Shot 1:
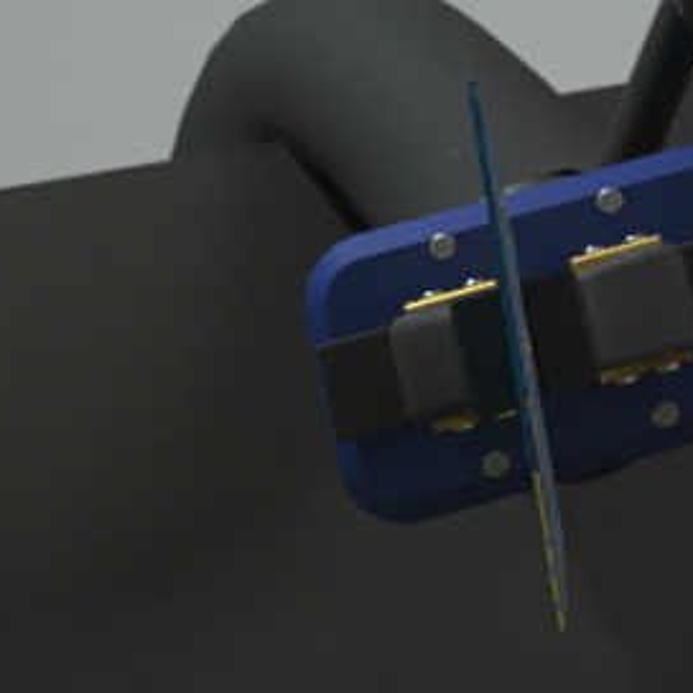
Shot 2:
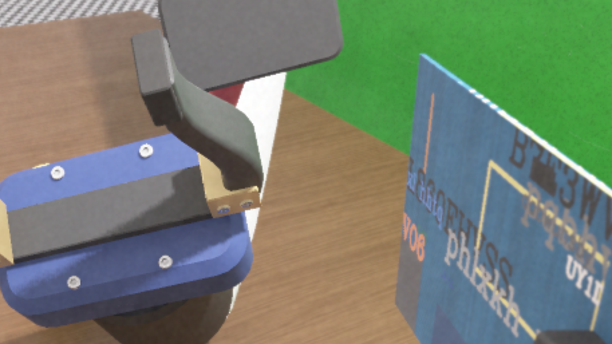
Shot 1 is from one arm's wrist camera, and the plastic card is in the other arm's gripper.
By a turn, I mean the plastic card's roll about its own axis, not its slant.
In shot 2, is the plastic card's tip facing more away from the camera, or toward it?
Away
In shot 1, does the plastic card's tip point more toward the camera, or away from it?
Toward
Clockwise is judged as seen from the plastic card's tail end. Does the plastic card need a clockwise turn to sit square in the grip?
Yes
